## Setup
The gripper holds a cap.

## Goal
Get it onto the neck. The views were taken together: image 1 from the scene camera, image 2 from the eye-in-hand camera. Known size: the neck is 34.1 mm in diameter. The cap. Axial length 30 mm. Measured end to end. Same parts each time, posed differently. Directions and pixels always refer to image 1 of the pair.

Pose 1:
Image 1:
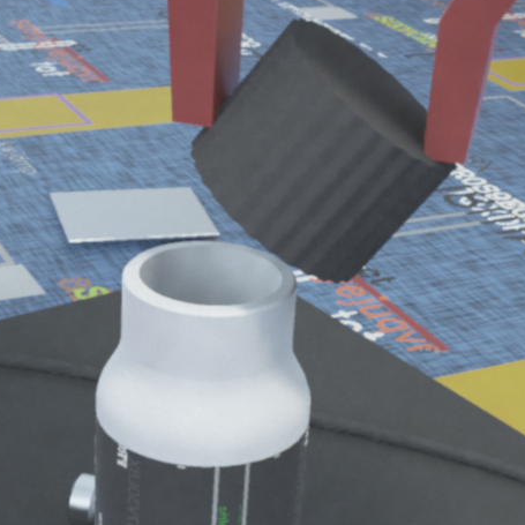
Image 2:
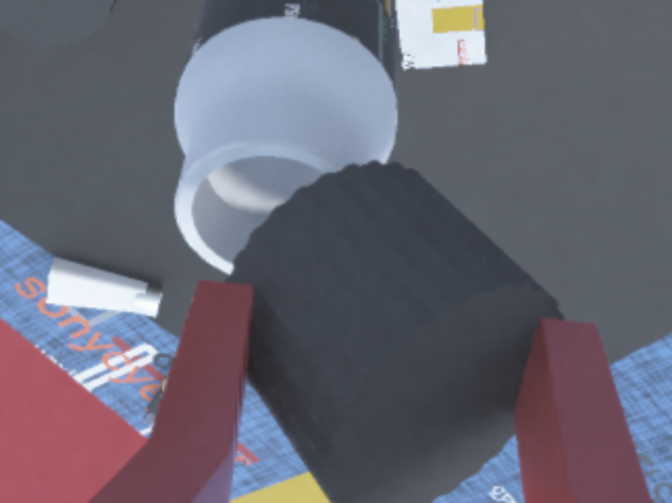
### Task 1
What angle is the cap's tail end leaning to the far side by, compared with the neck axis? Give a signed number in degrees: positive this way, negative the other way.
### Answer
-3.6
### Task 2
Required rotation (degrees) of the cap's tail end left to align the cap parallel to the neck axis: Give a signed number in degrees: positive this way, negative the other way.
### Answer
+34.5
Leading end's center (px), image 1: (275, 207)
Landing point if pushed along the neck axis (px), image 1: (270, 274)

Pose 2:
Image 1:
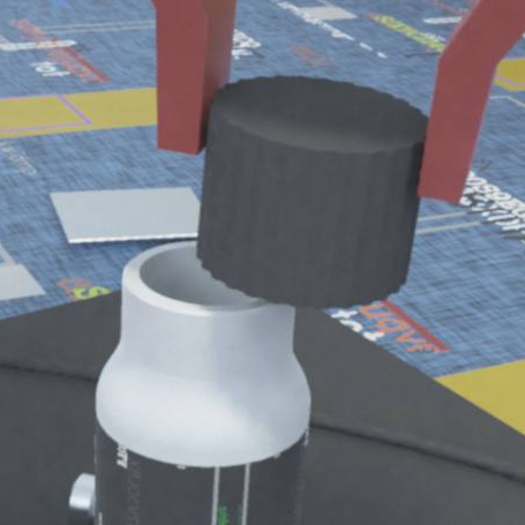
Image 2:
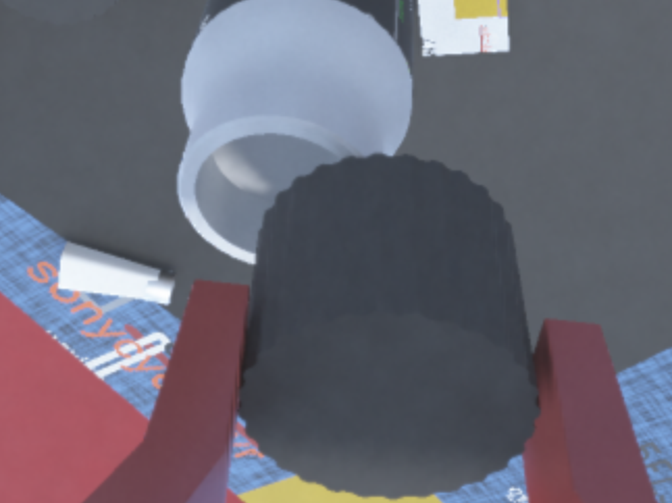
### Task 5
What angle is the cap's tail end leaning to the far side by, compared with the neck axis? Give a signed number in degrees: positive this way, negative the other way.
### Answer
-0.9
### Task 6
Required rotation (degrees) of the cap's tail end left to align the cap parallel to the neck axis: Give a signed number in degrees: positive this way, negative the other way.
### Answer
+2.5
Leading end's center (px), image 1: (302, 260)
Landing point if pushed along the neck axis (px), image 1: (299, 292)

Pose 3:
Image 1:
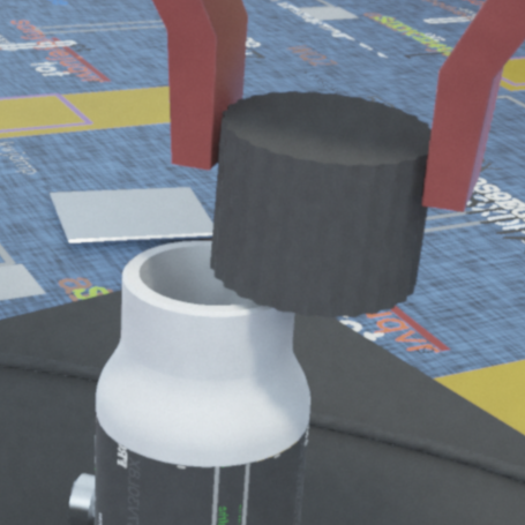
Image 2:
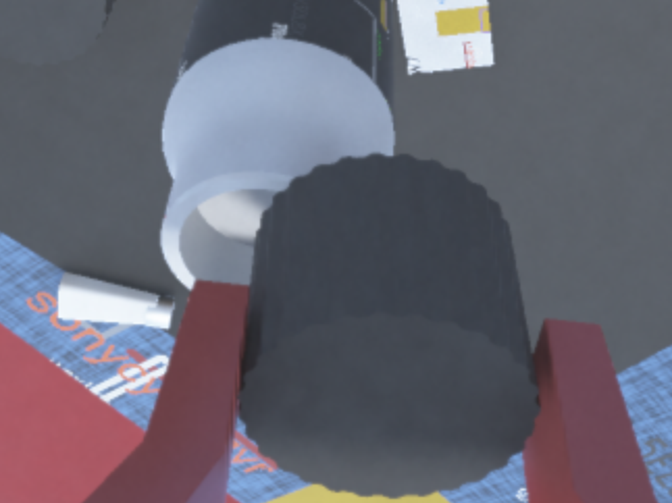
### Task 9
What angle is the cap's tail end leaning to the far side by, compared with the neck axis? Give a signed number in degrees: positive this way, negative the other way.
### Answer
-0.3
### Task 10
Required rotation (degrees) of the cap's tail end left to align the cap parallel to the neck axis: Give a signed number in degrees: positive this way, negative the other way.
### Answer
+1.6
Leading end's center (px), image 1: (313, 270)
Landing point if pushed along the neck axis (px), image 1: (312, 280)
